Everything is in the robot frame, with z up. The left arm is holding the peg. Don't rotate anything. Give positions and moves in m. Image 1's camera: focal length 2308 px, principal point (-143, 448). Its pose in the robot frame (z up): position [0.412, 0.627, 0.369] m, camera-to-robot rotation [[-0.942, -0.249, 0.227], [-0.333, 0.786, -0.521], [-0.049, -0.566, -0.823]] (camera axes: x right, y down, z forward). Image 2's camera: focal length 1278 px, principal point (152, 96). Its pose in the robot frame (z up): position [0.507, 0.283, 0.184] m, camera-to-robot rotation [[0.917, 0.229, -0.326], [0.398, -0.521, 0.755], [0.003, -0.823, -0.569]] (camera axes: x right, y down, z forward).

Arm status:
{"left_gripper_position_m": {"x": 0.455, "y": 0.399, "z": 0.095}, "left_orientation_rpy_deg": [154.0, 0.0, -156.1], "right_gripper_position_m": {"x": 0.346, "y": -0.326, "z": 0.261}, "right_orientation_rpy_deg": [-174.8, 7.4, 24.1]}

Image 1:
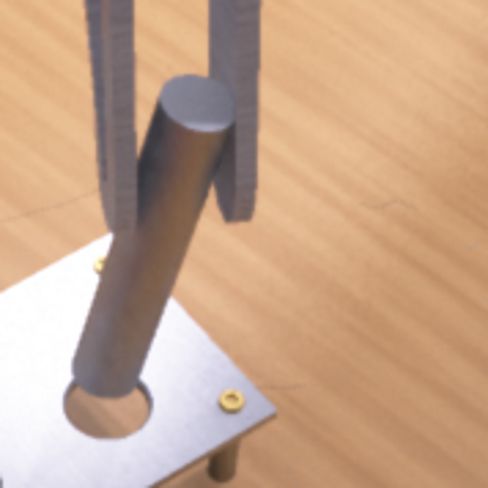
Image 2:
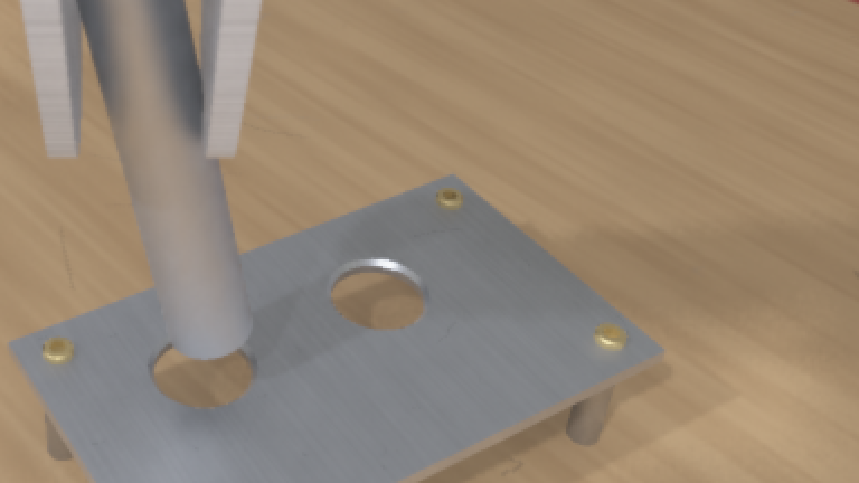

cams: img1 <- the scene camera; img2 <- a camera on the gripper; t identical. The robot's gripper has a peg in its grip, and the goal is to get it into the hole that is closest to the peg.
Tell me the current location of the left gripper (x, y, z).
{"x": 0.455, "y": 0.399, "z": 0.095}
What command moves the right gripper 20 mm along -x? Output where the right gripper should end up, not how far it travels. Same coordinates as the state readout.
{"x": 0.326, "y": -0.326, "z": 0.261}
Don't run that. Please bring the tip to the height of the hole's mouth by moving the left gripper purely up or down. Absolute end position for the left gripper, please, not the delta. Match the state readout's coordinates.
{"x": 0.455, "y": 0.399, "z": 0.087}
